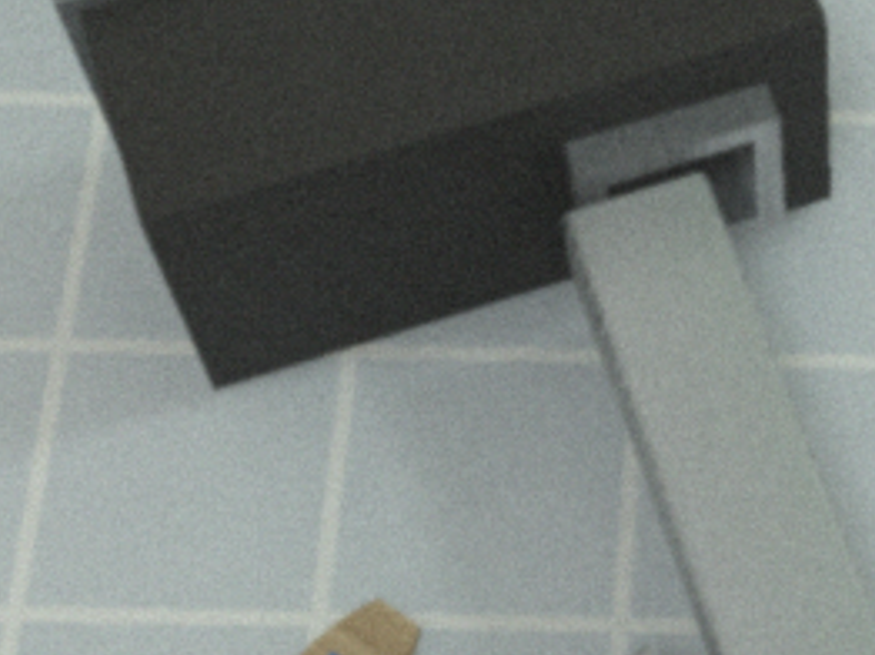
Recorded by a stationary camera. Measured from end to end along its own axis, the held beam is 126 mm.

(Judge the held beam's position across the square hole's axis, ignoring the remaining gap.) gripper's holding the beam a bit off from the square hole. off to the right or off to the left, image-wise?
to the left

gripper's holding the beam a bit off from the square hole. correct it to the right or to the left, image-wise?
to the right
